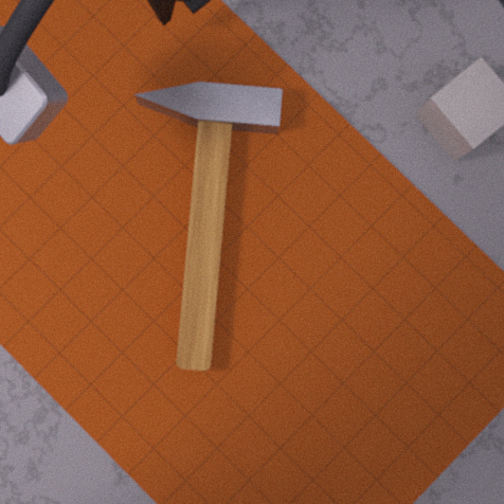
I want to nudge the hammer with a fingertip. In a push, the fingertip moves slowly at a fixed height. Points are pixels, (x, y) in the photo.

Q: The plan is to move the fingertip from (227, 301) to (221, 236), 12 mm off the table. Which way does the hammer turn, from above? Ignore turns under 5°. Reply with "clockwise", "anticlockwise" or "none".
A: none
